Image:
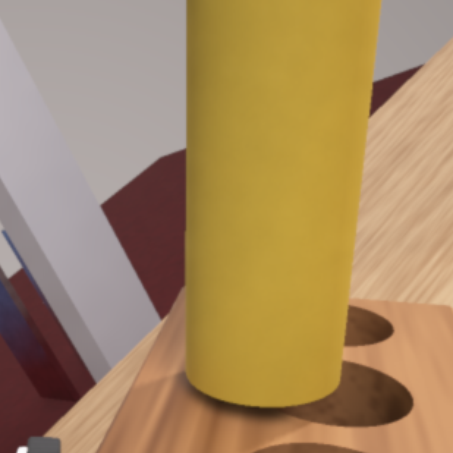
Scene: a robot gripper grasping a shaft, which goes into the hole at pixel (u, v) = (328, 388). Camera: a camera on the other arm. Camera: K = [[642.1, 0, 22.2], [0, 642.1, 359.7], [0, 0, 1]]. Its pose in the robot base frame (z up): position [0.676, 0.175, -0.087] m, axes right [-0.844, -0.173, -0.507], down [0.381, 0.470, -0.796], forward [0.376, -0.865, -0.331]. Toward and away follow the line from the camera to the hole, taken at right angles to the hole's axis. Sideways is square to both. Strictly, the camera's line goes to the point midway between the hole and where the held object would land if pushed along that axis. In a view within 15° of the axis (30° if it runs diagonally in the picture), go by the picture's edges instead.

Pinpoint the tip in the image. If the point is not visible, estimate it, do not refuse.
(260, 371)
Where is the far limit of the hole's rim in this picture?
(329, 358)
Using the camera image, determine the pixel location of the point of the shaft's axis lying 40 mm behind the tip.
(274, 94)
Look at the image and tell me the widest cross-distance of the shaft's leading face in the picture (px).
154 px
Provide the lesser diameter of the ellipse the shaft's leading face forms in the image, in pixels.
63 px
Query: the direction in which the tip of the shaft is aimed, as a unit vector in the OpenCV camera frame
[0.10, 0.91, 0.41]
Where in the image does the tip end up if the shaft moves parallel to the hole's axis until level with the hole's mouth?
(258, 388)
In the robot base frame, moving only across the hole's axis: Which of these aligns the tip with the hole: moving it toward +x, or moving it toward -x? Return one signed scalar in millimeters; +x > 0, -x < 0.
-9.3
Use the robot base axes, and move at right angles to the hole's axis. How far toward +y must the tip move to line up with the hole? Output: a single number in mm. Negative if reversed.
-0.9
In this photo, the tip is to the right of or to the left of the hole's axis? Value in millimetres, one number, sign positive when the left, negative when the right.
10.0
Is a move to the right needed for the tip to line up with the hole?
Yes
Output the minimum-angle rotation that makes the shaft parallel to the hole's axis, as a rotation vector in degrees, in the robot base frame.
[-1, -3, 0]
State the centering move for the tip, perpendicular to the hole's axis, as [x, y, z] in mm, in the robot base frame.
[-9.3, -0.9, -4.9]
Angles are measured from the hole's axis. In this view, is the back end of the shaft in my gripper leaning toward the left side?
Yes
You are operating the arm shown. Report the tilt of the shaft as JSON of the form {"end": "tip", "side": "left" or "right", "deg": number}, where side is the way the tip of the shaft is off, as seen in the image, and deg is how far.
{"end": "tip", "side": "right", "deg": 3.3}
